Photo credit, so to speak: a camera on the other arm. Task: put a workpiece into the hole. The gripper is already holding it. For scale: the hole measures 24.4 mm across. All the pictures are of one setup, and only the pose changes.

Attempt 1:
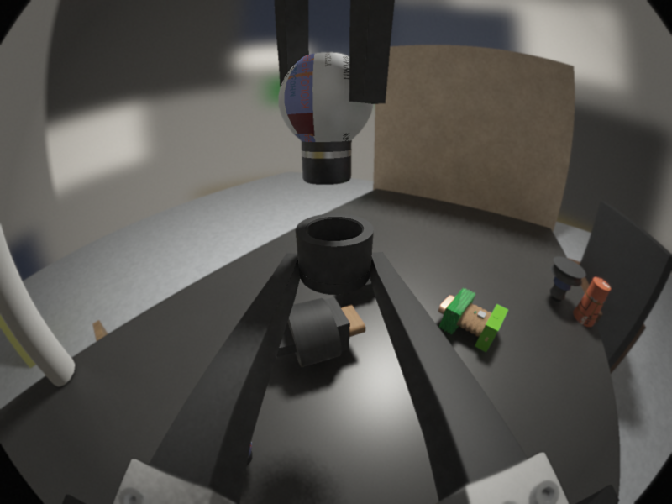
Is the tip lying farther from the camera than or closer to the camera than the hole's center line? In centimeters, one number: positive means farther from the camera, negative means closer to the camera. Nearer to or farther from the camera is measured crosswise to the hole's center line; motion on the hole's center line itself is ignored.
0.8

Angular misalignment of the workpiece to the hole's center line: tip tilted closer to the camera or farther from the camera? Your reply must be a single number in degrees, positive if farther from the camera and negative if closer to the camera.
0.0

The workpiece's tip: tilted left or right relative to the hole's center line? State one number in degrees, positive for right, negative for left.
0.0
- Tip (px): [326, 179]
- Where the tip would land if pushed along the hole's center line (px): [327, 220]

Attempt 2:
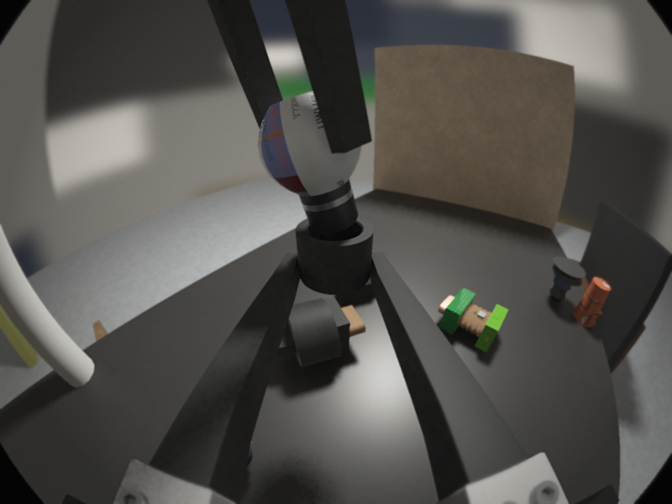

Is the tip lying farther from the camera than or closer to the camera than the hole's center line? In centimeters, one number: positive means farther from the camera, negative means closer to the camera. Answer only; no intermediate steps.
0.0

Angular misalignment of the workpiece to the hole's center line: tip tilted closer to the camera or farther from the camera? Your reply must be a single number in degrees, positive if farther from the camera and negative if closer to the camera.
5.1

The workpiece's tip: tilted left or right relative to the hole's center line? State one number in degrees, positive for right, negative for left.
15.2
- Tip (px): [334, 220]
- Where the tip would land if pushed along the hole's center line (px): [334, 227]

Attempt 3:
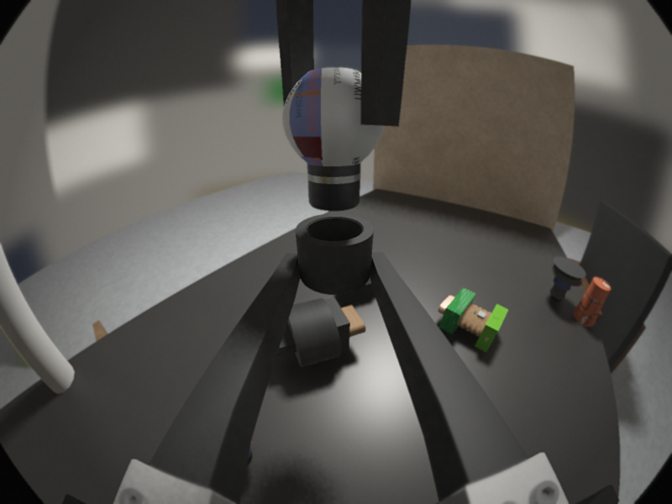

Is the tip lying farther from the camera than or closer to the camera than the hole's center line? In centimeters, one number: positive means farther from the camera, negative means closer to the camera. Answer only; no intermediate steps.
0.0

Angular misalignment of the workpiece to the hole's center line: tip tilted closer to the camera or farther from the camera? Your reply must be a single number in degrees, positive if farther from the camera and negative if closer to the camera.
0.0

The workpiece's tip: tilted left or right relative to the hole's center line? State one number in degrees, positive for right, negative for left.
0.0
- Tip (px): [334, 202]
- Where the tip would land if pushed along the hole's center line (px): [334, 227]

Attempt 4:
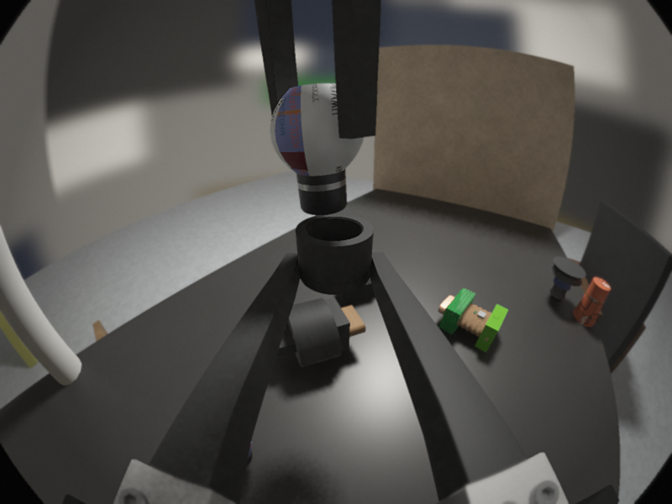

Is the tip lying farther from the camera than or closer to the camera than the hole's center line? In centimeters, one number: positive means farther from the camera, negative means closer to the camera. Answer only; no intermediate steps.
0.8

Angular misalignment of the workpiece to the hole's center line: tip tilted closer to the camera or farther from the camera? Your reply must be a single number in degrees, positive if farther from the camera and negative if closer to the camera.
2.5

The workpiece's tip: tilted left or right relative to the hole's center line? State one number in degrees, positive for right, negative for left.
3.4
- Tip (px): [323, 206]
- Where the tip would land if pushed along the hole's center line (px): [324, 220]

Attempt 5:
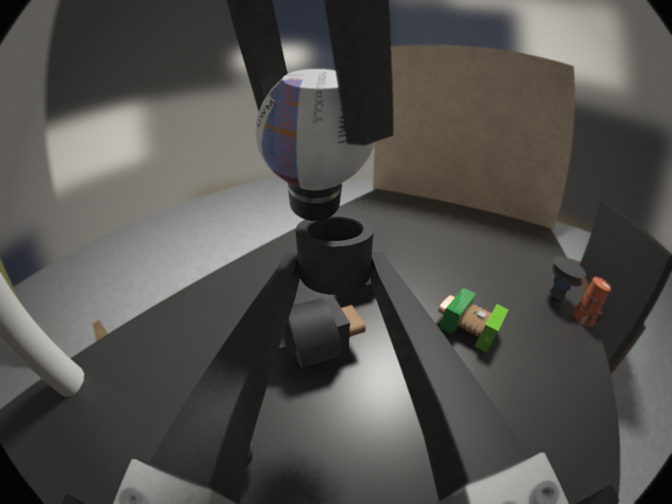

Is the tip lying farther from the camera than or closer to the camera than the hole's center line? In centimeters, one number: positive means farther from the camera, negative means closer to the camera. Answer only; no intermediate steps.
0.1

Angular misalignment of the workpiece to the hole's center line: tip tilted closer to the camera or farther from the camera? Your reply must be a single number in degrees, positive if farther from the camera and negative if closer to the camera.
27.9

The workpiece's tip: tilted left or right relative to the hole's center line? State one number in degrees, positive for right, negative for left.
-2.9
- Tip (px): [314, 202]
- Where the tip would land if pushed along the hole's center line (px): [315, 227]

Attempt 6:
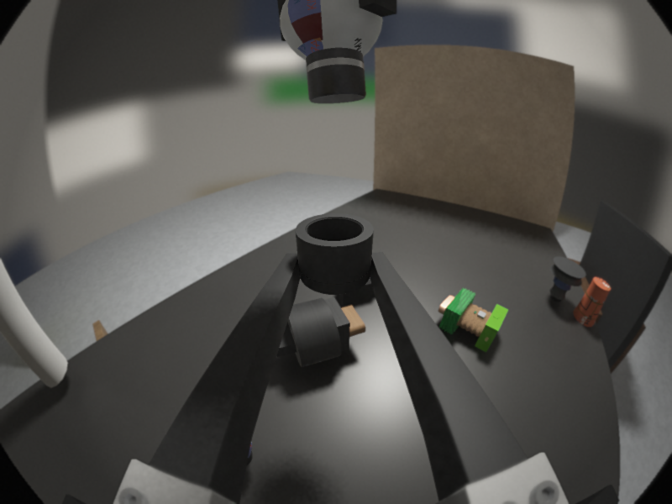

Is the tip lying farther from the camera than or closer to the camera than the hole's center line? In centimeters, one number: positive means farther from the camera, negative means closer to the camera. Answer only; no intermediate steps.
-0.2

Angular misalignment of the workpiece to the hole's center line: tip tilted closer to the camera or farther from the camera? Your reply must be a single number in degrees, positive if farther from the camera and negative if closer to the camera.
-4.4

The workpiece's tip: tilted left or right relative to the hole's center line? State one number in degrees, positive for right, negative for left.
4.0
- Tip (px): [337, 99]
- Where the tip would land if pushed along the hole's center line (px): [337, 229]

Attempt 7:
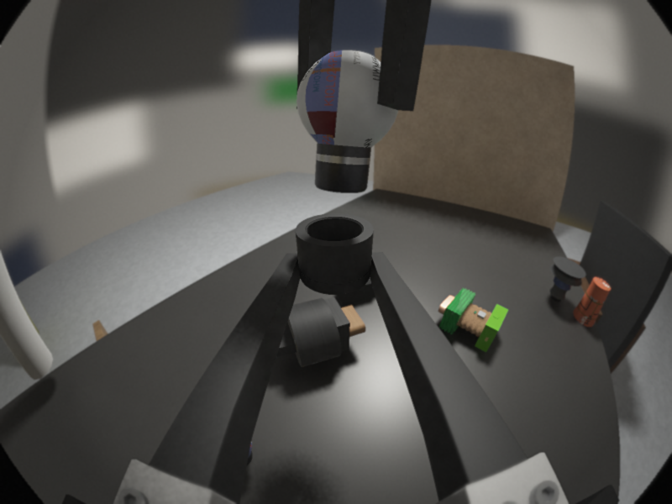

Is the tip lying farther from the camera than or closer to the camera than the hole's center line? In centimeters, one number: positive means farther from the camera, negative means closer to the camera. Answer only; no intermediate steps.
-0.1

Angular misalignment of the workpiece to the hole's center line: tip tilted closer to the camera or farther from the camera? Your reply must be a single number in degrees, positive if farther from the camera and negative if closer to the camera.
-3.4

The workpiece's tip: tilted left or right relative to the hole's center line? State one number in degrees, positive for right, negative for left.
-4.5
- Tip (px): [340, 187]
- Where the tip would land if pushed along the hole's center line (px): [340, 228]

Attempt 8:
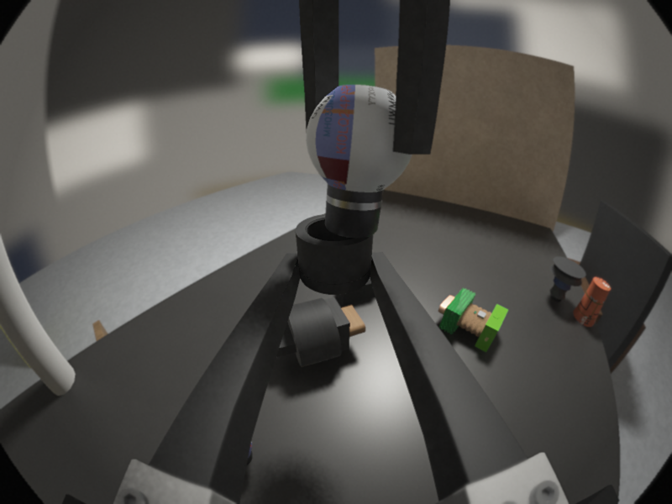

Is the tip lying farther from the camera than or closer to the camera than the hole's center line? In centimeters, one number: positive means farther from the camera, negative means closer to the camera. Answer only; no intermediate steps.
-0.8

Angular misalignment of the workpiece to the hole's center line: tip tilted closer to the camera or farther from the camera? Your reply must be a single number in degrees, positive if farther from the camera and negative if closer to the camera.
-2.0

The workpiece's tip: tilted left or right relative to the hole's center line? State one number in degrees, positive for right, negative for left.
-4.7
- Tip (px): [351, 227]
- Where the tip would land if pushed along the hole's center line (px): [350, 235]
